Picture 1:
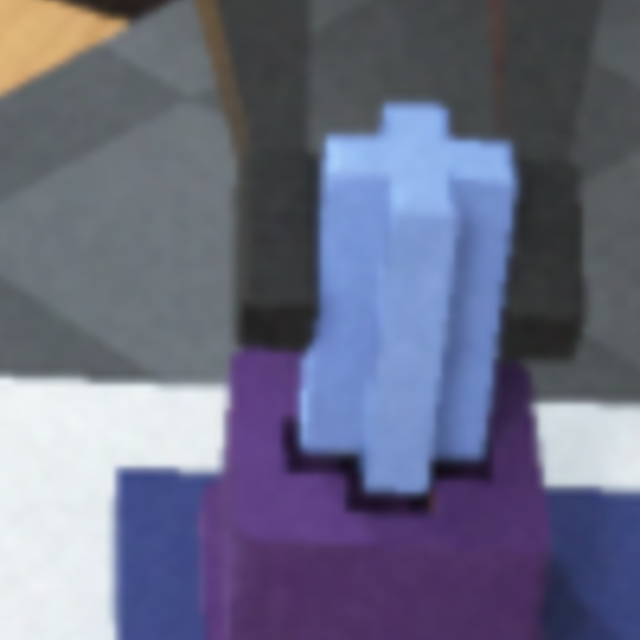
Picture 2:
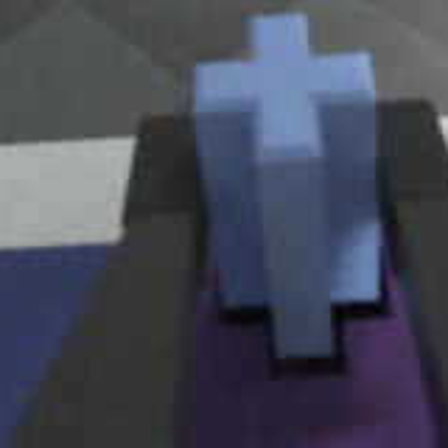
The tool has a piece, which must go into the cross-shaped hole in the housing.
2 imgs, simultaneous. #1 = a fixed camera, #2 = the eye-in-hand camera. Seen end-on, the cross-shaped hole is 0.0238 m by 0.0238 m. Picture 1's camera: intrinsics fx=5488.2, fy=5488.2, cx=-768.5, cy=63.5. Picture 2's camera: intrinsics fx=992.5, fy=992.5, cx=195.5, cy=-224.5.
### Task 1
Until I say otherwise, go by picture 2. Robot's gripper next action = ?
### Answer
It's lined up and straight, so slide it straight in.
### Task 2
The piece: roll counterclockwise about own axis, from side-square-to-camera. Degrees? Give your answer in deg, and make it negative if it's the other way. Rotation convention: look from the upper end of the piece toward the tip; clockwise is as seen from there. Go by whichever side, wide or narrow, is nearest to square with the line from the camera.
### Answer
0
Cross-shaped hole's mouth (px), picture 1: (387, 448)
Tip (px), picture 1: (389, 441)
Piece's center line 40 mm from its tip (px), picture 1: (419, 169)
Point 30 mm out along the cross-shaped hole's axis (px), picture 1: (409, 247)
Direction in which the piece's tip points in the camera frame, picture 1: [0.04, 0.82, 0.57]
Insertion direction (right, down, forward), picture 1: [0.04, 0.82, 0.58]
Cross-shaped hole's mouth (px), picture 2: (300, 285)
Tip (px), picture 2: (298, 281)
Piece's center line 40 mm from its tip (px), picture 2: (282, 90)
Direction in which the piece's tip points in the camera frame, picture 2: [0.10, 0.84, 0.54]
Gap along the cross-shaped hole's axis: 1 mm
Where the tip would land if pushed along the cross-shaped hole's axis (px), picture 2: (299, 285)
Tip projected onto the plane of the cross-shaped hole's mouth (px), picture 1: (389, 448)
